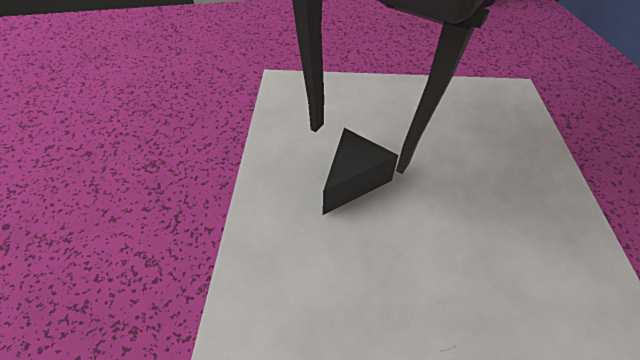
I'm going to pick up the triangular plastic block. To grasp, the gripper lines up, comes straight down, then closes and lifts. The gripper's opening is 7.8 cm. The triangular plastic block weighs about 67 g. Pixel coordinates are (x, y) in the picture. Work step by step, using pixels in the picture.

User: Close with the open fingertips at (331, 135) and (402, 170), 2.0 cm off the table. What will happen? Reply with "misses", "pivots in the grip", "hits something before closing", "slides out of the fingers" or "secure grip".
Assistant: Way in: clear.
The fingers overlap it by 1.6 cm from their tips.
Width at the pads: 5.7 cm
Once gripped, the pads press on it head-on.
Weight: about 67 g
Center of mass: (354, 169), 2.2 cm horizontally from the middle of where it's gripped
The pads can hold that.
Answer: secure grip
